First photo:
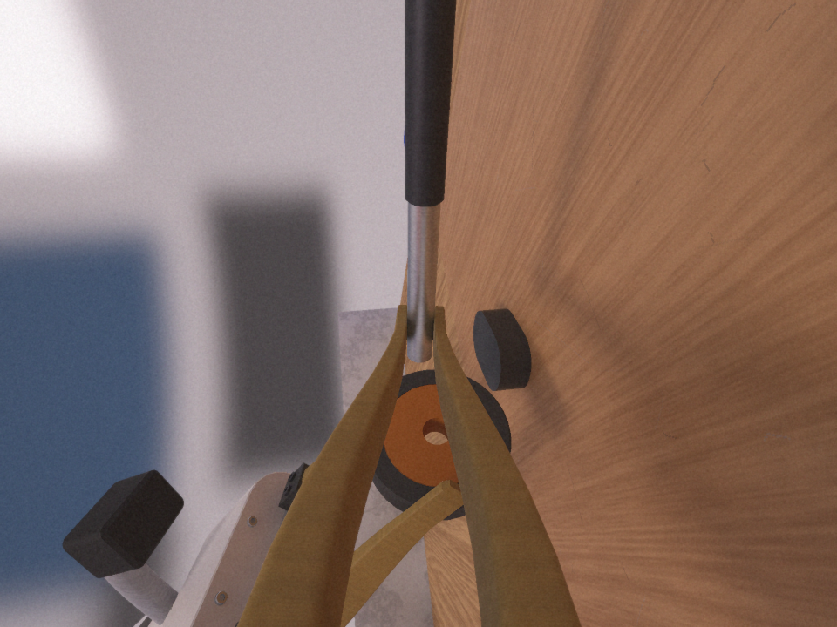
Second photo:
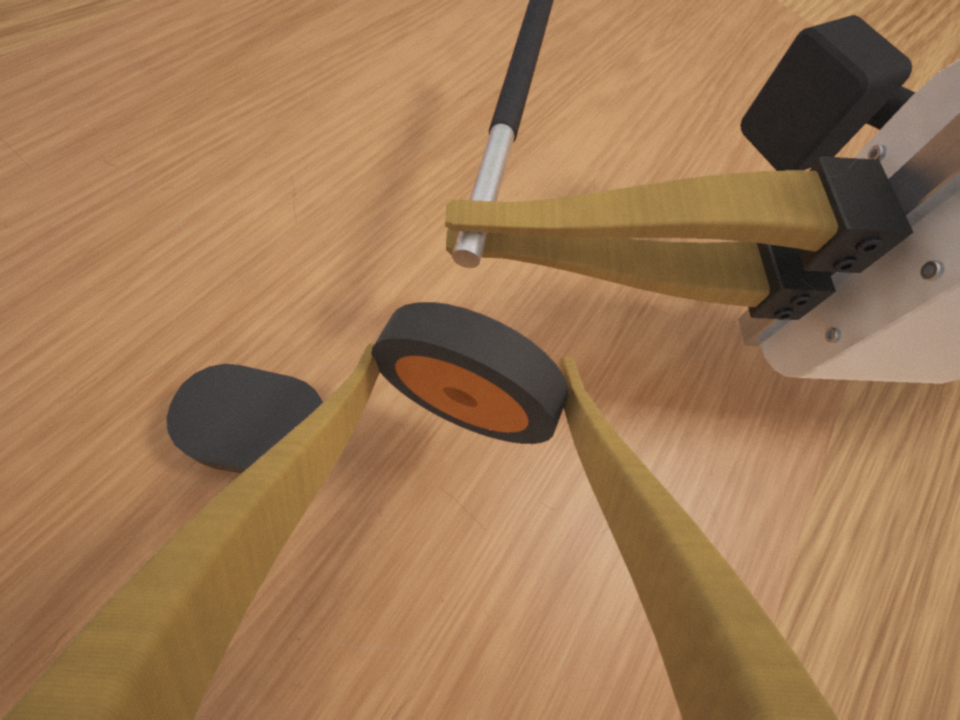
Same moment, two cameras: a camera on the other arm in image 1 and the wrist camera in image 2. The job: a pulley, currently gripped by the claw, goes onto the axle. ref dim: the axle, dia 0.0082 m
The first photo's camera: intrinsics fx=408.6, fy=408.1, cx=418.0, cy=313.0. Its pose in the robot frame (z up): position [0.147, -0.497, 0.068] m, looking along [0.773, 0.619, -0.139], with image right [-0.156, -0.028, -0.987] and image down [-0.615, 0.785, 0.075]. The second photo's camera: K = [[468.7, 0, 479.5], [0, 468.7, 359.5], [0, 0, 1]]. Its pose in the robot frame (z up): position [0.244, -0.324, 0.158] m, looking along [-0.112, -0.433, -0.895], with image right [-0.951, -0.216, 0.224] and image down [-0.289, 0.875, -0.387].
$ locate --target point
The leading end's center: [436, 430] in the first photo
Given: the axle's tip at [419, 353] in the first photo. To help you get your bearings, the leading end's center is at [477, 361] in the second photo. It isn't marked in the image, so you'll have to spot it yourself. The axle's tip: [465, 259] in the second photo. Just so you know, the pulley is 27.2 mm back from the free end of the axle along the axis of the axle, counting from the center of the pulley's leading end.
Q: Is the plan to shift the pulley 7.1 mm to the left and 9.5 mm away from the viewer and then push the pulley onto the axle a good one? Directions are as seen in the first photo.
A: No. Tilt the pulley's rear end 11° toward the viewer, pivoting on its leading end. Then make that move, and slide it straight on.
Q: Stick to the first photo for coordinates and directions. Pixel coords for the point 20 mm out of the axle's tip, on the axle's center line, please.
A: [418, 394]
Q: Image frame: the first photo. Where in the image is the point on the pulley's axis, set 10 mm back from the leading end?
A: [435, 443]
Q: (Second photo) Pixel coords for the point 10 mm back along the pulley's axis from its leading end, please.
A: [462, 392]
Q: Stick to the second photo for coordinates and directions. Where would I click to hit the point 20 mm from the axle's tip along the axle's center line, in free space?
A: [448, 318]
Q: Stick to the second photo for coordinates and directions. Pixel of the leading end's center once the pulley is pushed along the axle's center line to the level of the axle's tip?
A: [497, 280]
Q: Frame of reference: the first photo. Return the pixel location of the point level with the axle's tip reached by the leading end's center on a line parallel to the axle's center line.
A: [441, 376]
